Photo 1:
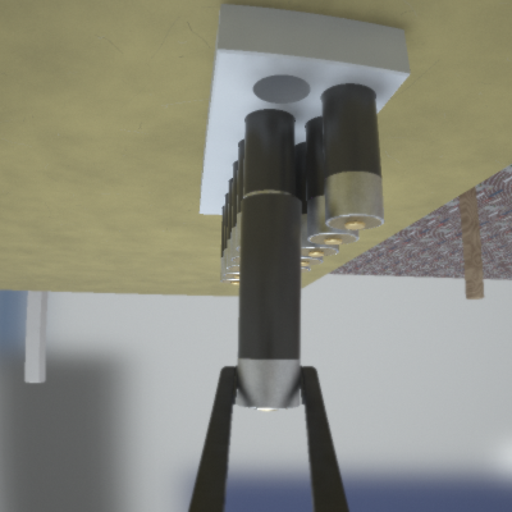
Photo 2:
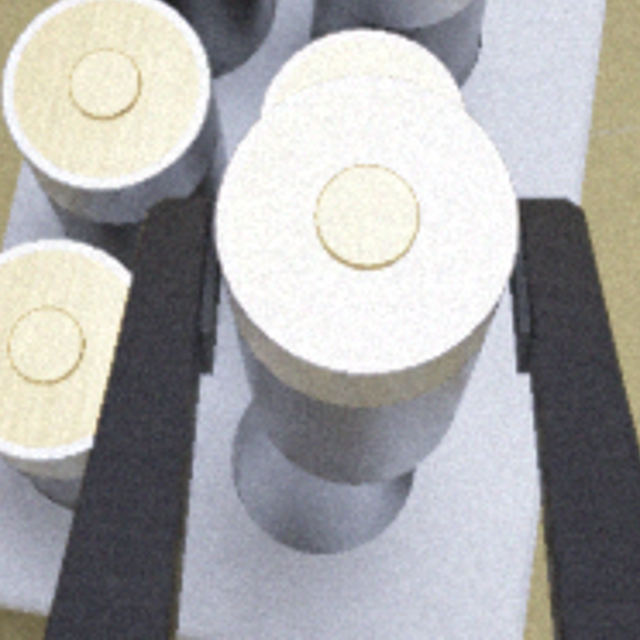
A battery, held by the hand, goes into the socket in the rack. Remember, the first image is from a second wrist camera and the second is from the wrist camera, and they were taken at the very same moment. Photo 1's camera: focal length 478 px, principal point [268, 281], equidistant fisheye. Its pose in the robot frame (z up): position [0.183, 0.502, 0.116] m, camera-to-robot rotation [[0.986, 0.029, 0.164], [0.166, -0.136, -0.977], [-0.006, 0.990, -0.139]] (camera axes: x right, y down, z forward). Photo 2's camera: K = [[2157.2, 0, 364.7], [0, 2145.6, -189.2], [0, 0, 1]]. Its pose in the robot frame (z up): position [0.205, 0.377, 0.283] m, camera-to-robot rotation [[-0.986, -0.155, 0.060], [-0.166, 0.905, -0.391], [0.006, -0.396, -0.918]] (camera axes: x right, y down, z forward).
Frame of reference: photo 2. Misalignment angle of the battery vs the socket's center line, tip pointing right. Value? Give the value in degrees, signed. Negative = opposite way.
-0.5
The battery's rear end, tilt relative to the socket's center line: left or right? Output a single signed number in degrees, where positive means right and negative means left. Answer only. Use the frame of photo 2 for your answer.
0.5
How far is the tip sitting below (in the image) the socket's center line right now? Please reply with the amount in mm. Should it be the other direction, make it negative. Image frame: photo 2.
-2.8
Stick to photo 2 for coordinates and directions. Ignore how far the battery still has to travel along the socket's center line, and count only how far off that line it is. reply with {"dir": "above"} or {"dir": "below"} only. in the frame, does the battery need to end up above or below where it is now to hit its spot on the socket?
{"dir": "below"}
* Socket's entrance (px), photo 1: [281, 89]
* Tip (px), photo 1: [271, 201]
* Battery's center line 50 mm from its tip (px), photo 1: [269, 346]
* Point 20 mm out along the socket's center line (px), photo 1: [281, 137]
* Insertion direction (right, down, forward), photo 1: [0.01, -0.99, 0.14]
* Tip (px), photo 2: [356, 375]
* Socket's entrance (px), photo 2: [323, 457]
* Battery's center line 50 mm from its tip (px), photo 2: [363, 276]
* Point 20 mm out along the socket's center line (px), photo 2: [321, 435]
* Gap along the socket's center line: 43.8 mm
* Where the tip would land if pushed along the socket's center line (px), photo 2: [355, 432]
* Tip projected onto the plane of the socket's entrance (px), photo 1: [271, 93]
